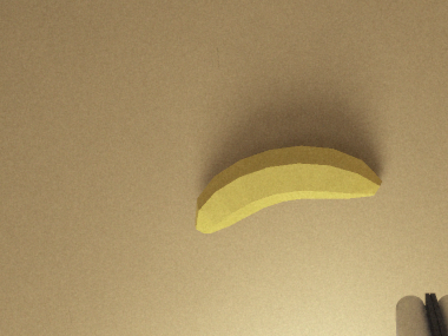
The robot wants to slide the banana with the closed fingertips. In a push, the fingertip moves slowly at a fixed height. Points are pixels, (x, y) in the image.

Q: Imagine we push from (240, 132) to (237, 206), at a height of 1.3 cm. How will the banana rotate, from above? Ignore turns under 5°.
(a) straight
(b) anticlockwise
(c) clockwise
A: b
